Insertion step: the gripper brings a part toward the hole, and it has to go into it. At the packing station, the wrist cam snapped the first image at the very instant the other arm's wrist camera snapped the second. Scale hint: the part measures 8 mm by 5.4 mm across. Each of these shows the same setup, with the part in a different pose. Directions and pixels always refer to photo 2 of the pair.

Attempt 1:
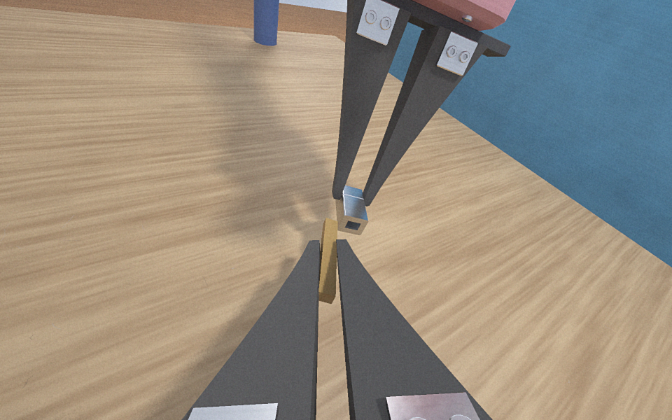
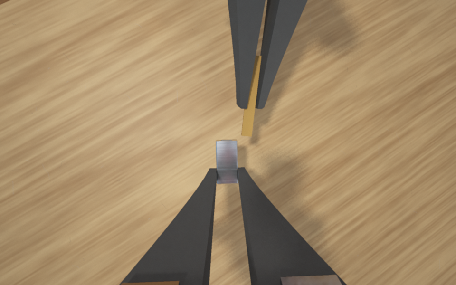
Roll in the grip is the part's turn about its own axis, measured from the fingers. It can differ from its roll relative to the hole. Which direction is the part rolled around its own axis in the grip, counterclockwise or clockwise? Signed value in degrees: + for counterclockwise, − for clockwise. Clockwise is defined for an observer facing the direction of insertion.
-21.3

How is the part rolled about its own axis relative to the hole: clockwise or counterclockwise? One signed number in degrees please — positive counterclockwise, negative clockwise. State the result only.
-1.7

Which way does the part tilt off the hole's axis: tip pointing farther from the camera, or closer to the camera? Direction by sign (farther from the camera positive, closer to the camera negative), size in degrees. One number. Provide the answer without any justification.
7.2

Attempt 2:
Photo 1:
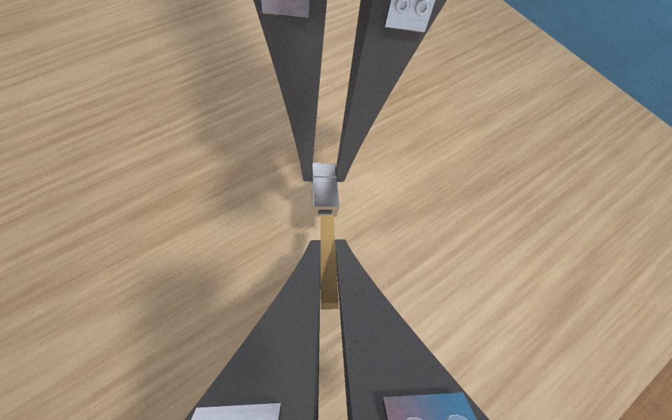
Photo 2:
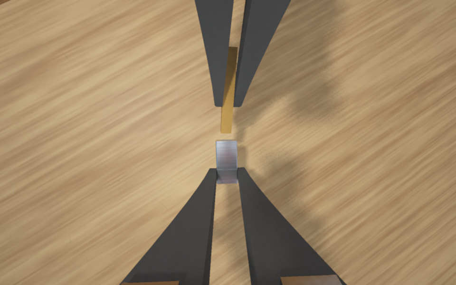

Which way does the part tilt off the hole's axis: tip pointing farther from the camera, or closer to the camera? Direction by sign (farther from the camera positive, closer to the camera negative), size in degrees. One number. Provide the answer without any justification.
22.1

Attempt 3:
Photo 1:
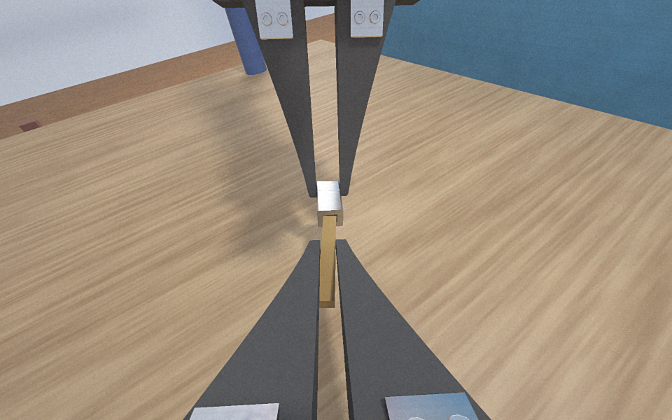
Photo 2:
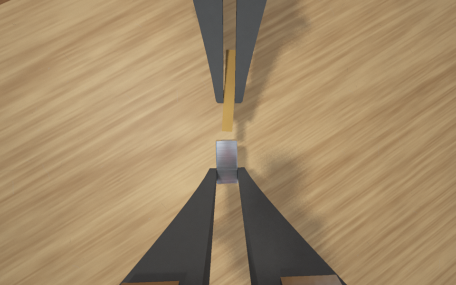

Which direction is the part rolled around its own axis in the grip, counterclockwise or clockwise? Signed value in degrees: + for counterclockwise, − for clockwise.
0.0

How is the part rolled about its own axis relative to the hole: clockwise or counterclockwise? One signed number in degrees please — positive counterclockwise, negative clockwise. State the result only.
0.0

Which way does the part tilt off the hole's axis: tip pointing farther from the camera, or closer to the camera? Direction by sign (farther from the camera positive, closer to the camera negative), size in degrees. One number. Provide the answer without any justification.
0.8

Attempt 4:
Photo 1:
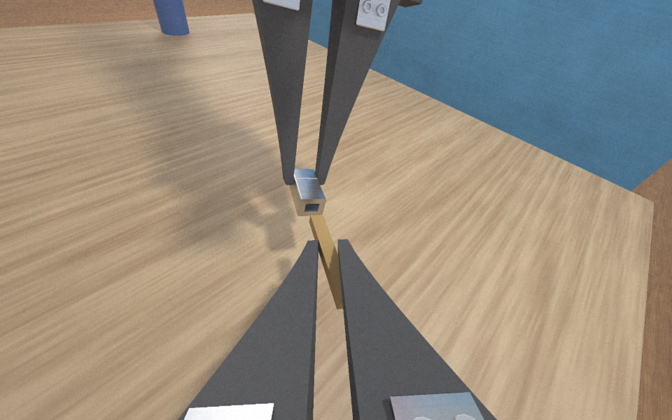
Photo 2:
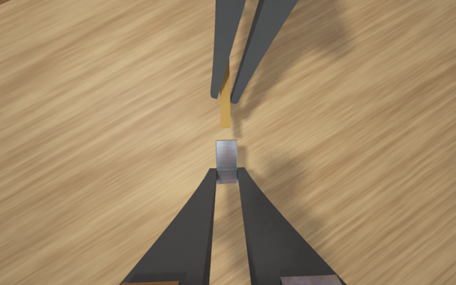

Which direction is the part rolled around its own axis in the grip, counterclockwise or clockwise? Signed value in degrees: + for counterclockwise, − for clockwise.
-13.6

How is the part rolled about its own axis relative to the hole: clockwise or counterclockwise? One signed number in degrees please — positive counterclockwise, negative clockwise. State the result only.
0.0

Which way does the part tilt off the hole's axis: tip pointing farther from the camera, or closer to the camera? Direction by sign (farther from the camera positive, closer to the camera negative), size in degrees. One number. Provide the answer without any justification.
0.2

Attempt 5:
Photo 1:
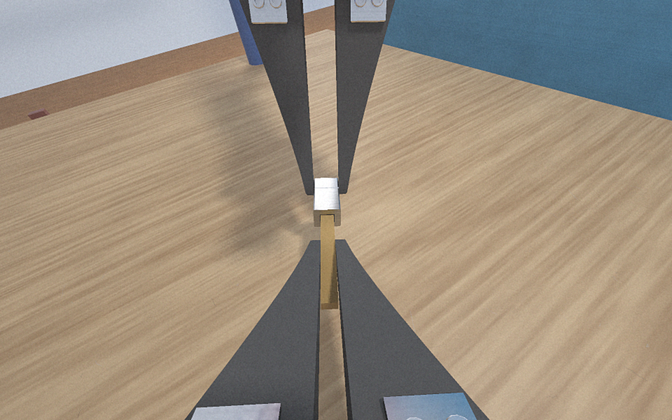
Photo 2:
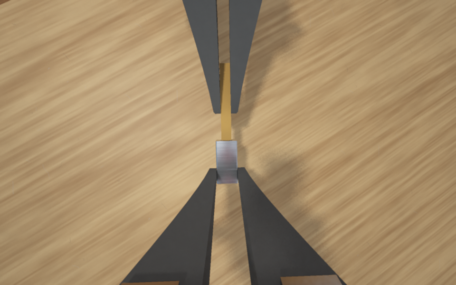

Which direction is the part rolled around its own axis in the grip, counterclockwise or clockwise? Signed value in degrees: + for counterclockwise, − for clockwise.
0.0

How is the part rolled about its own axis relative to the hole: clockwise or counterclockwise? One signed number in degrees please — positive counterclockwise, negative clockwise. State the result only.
0.0

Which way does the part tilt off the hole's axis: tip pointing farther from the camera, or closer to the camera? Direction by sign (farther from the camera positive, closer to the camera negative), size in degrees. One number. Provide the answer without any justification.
0.0

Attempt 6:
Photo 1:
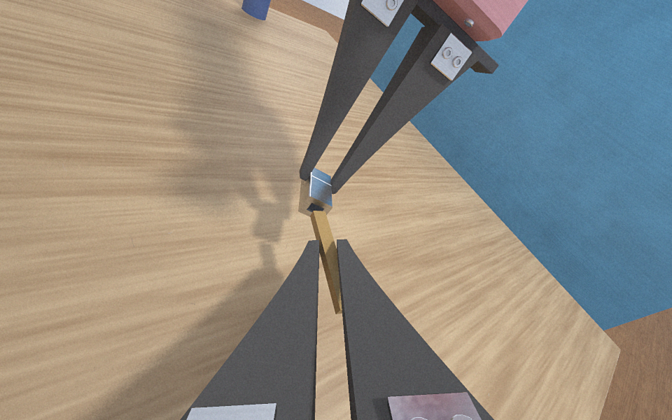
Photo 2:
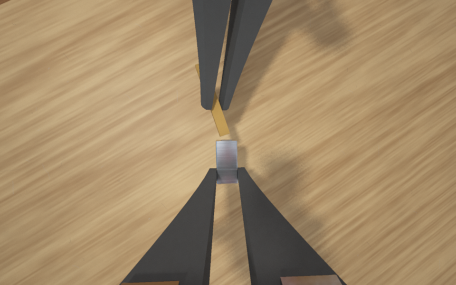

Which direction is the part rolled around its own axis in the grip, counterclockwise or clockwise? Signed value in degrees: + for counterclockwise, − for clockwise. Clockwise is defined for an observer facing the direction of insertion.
-25.4

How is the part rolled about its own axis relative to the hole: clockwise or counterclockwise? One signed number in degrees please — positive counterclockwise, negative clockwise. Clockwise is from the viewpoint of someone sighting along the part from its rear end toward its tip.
9.7

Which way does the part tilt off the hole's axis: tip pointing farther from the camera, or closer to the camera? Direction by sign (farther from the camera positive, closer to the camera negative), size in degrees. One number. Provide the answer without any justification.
-4.4
